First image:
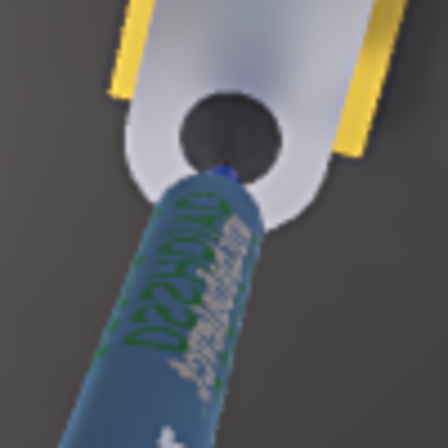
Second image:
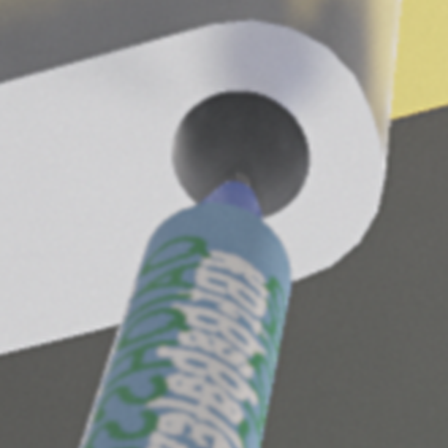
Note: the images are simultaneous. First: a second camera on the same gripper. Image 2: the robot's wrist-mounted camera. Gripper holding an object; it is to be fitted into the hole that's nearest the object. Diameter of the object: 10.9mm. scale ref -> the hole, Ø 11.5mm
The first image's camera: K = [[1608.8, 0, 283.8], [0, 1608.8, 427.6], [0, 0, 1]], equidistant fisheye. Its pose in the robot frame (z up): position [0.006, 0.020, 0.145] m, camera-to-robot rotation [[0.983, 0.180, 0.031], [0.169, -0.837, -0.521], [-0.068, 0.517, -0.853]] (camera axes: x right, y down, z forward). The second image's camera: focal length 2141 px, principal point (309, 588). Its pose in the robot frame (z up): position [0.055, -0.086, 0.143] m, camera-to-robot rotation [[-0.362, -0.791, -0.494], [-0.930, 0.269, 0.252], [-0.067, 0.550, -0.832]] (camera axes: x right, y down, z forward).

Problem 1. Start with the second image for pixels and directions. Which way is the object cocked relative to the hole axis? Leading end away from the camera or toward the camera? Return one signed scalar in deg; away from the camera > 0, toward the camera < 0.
-1
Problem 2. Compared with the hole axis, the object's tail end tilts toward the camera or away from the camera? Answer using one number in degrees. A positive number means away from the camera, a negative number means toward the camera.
1
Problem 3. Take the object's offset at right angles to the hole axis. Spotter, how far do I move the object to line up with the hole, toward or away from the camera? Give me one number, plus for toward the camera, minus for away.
-1 mm
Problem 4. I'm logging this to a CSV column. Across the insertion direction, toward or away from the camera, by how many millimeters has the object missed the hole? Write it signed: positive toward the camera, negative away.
1
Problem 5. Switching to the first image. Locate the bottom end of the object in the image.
(226, 166)
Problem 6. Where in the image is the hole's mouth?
(230, 139)
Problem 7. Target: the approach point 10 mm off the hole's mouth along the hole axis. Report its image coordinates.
(221, 173)
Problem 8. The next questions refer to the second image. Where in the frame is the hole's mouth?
(240, 157)
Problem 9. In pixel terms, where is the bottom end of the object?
(240, 179)
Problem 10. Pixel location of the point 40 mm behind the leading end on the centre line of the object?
(174, 437)
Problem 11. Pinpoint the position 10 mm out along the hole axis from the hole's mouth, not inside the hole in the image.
(228, 206)
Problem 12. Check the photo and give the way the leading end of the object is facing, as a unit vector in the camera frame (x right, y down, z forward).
[0.08, -0.57, 0.82]
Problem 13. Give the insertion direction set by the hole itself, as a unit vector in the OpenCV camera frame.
[0.07, -0.55, 0.83]
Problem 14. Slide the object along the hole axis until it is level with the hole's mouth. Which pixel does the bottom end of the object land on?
(247, 150)
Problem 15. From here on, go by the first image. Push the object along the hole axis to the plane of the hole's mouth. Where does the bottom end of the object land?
(232, 146)
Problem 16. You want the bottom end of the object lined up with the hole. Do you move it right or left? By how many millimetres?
0 mm
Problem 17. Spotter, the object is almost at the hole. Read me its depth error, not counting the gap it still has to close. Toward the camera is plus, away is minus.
-1 mm
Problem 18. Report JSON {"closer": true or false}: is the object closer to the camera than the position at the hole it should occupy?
{"closer": false}
